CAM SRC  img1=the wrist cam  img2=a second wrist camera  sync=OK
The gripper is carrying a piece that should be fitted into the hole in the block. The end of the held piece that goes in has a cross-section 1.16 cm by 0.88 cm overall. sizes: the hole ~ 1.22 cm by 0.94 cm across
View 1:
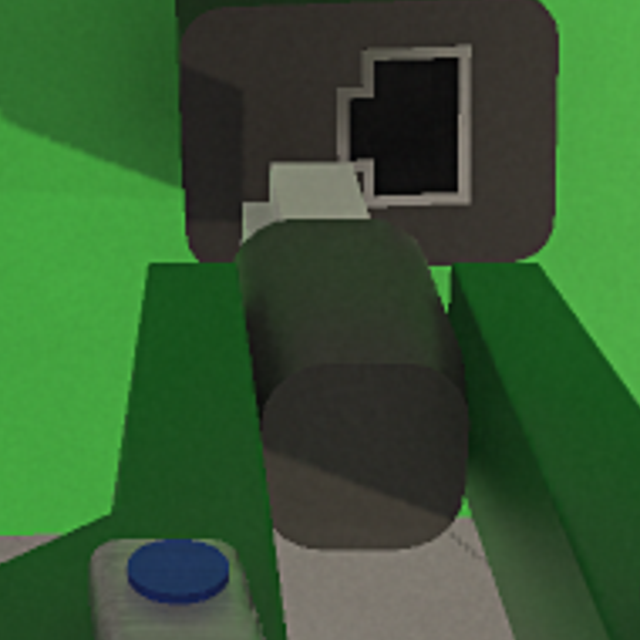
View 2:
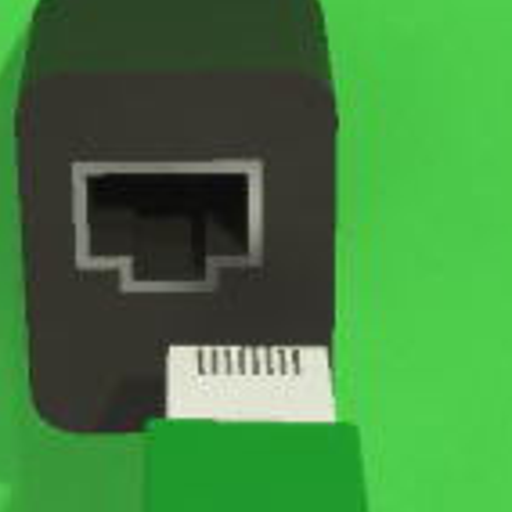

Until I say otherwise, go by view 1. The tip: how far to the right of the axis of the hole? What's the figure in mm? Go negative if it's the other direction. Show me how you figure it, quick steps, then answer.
Tip at (308, 228), hole at (416, 127)
Gap along the axis ≈ 7.9 mm
Pushed straight in, it lands at (300, 194)
Its miss has a component of 131.9 px to the left
Scale that way ≈ 11.71 px/mm
Offset = 131.9 / 11.71 = 11.3 mm
=> -11.3

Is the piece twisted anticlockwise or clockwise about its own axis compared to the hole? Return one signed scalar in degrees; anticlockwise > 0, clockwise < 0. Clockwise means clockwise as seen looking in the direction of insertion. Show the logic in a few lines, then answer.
Across its tip, its midline runs from (255, 228) to (362, 228)
Matched to the hole, that would run from (255, 230) to (362, 226)
So it's rolled about 2° clockwise
=> -2

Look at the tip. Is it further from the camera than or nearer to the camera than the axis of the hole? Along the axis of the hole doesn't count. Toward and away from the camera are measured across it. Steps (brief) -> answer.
View 1: tip at (308, 228), hole at (416, 127)
View 2: tip at (245, 382), hole at (167, 214)
Let g be the gap along the axis, d the offset away from view 1's camera, and s the offset to the right in view 1
s ≈ -11.3 mm
In view 1 it looks 3.9 mm out along the axis: 0.35 g + 0.93 d + 0.1 s = 3.9
In view 2 it looks 12.3 mm out along the axis: 0.49 g - 0.3 d - 0.82 s = 12.3
Solving: g = 7.7 mm, d = 2.5 mm
=> further

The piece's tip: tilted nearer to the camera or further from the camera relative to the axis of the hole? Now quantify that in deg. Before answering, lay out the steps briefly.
If it were straight, the piece would be seen about 22° from end-on
It's seen about 23° from end-on
Its rear end leans 23 - 22 = 1° further from the camera, so its tip points nearer to the camera
=> nearer, 1°

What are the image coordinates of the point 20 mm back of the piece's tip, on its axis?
(334, 336)

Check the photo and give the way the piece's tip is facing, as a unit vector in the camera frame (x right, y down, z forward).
[-0.02, -0.28, 0.96]

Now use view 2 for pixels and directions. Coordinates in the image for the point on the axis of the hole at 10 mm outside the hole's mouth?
(165, 283)

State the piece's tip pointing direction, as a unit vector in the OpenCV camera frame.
[-0.02, -0.43, 0.90]

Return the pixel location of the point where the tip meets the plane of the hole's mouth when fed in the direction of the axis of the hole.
(243, 326)

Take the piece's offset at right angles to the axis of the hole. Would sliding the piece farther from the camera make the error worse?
Yes

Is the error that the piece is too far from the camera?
Yes
